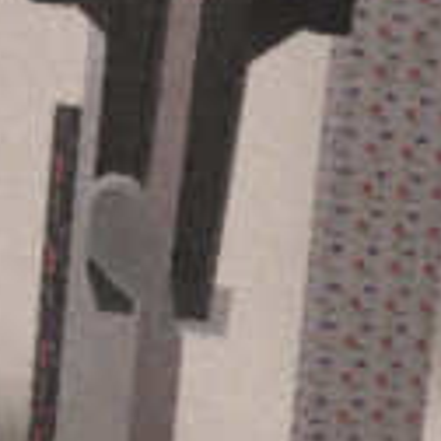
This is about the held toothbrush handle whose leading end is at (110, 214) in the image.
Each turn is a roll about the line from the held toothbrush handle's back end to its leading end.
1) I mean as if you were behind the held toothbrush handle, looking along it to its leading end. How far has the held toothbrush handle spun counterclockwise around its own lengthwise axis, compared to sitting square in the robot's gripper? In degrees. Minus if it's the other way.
+4
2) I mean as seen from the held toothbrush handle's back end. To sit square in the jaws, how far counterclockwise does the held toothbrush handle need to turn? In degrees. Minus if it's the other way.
-4
